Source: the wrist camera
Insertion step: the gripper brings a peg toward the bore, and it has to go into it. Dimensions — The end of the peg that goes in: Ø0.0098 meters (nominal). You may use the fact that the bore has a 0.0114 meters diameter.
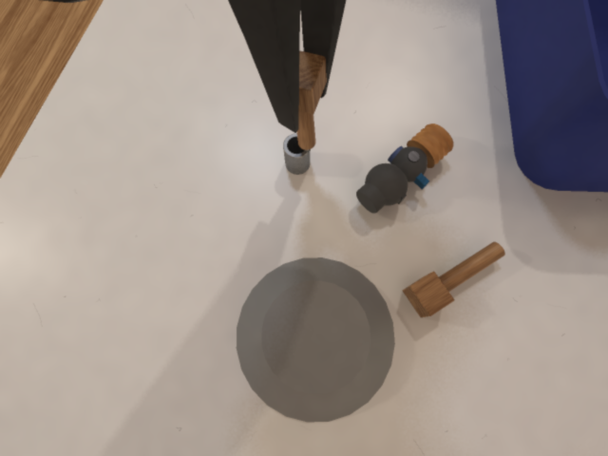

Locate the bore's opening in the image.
[296, 145]
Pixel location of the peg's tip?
[307, 142]
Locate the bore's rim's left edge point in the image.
[286, 145]
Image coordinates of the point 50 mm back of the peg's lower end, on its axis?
[299, 82]
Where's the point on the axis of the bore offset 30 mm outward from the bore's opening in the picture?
[295, 117]
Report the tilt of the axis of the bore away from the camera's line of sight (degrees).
27.8°
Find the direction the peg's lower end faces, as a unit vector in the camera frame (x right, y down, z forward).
[0.07, 0.32, 0.95]
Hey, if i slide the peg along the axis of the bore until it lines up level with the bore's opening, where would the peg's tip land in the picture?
[307, 149]
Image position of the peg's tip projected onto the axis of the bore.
[296, 138]
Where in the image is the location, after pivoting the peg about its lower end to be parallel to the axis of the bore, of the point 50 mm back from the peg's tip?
[306, 86]
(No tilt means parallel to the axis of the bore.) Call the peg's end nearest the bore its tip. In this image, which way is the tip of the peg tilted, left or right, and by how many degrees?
Right, 3.5 degrees
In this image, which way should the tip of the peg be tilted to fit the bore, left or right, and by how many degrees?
Left, 3.5 degrees
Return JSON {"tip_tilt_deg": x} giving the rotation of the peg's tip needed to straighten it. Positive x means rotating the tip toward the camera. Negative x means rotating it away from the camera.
{"tip_tilt_deg": -2.9}
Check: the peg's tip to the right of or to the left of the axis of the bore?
Right
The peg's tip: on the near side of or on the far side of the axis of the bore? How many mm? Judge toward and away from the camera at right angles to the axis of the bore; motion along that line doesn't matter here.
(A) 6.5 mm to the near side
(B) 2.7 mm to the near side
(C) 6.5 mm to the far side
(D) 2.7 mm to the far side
B
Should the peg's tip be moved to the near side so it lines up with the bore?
No
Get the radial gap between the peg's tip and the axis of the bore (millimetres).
6.6 mm
